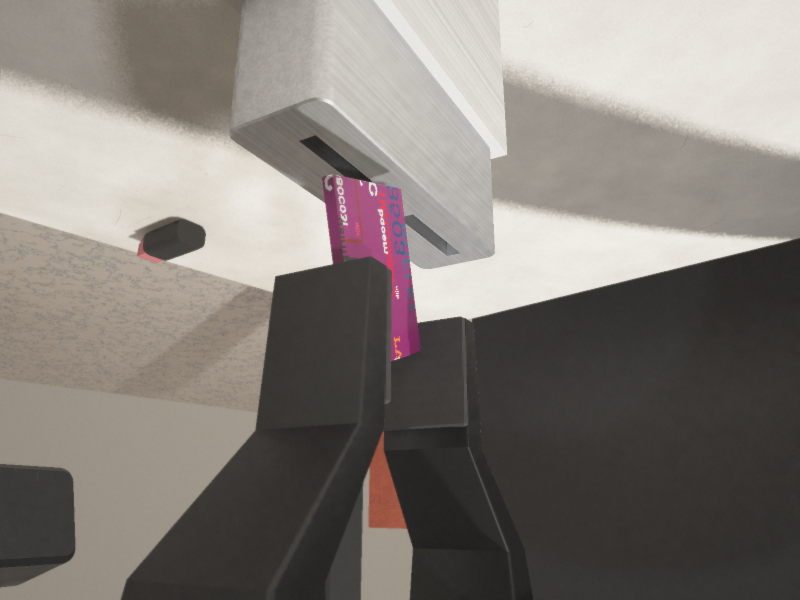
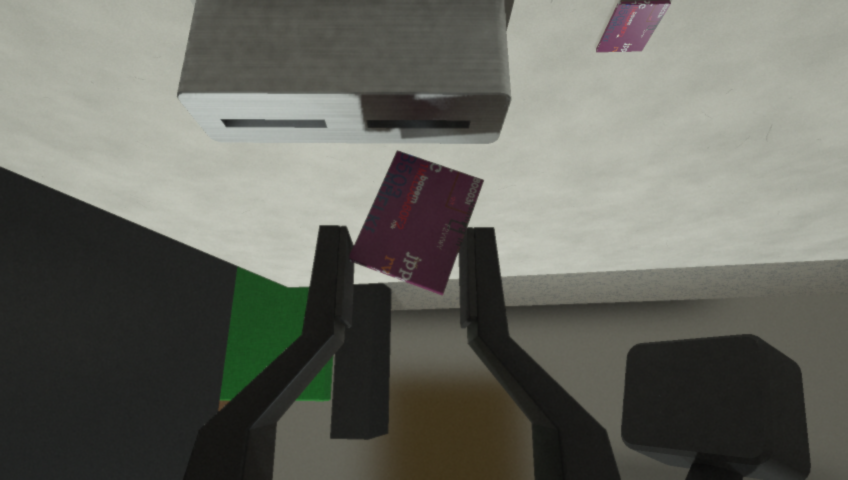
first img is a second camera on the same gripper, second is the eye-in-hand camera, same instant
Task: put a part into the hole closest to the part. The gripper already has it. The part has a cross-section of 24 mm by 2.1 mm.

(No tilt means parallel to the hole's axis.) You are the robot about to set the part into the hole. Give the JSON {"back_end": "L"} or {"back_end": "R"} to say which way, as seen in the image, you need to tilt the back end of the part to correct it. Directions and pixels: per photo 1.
{"back_end": "L"}
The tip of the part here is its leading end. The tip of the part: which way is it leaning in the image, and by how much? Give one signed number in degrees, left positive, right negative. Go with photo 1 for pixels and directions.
9°
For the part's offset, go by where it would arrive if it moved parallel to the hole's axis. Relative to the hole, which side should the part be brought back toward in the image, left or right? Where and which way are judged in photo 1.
Left
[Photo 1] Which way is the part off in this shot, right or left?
It's off to the right.
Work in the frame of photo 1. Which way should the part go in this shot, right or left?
It should go left.
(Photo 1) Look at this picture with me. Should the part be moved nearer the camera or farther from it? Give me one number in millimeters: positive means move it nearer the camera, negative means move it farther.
-9.1 mm
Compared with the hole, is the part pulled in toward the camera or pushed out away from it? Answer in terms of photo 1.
Pulled in
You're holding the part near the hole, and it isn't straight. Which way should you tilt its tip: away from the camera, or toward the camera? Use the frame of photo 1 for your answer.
away
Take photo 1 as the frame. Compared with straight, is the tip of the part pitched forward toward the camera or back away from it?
The tip is pitched forward toward the camera.
